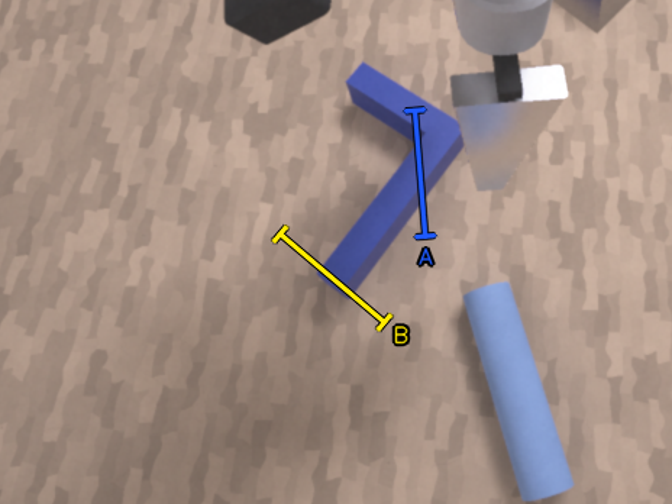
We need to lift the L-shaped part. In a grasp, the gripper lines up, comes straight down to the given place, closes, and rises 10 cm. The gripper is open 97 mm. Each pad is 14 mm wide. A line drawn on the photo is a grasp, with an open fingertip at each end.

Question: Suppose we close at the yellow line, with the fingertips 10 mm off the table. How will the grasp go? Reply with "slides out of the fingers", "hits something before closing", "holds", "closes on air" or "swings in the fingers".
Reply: holds
